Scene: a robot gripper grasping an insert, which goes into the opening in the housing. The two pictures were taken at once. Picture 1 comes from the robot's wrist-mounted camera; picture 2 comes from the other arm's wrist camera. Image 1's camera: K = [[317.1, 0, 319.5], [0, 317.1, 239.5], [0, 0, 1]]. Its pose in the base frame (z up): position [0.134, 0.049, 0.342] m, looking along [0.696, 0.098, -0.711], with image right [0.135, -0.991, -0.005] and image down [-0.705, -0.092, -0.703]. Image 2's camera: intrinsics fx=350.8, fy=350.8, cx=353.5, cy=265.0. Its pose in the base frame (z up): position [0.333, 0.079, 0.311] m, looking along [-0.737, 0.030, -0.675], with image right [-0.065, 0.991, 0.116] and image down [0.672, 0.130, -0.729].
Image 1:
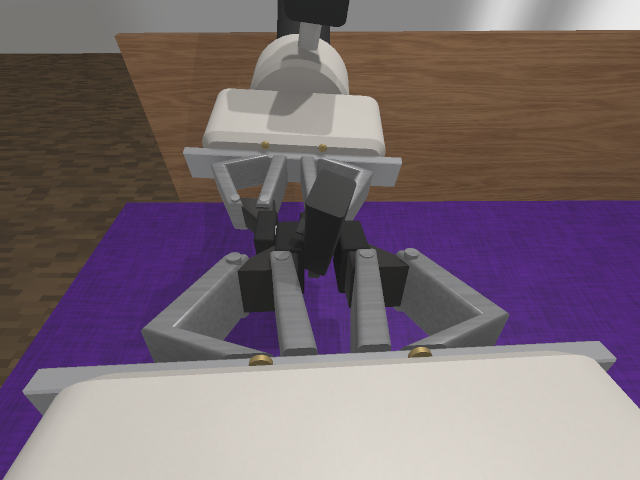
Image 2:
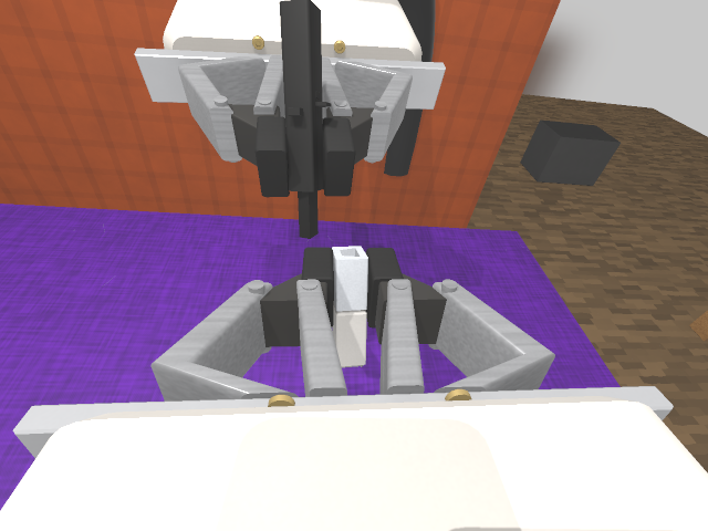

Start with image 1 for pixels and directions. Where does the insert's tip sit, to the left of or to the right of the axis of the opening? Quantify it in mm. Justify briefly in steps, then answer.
Tip at [316, 271], opening at [286, 238]
Gap along the axis ≈ 1.9 mm
Pushed straight in, it lands at [315, 272]
Its miss has a component of 29.8 px to the right
Scale that way ≈ 2.07 px/mm
Offset = 29.8 / 2.07 = 14.4 mm
Final answer: 14.4 mm right
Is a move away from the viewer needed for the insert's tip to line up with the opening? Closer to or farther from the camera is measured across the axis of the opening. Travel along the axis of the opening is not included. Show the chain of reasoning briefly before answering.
Image 1: tip at [316, 271], opening at [286, 238]
Image 2: tip at [308, 235], opening at [349, 252]
Let g be the gap along the axis, d the offset away from image 1's camera, and s the offset to the right in image 1
s ≈ 14.4 mm
In image 1 it looks -16.4 mm out along the axis: 0.36 g + 0.93 d - 0.12 s = -16.4
In image 2 it looks 6.3 mm out along the axis: 0.96 g - 0.29 d - 0.03 s = 6.3
Solving: g = 2.0 mm, d = -16.6 mm
Final answer: yes
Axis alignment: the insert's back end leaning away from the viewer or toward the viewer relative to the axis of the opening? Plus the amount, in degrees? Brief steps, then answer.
If it were straight, the insert would be seen about 15° from end-on
It's seen about 15° from end-on
Its back end leans 15 - 15 = 0°
Final answer: 0°
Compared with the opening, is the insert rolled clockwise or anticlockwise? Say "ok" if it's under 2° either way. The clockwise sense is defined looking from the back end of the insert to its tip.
clockwise
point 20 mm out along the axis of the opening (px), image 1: [285, 222]
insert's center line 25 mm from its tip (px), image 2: [306, 169]
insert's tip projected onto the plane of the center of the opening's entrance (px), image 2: [308, 240]
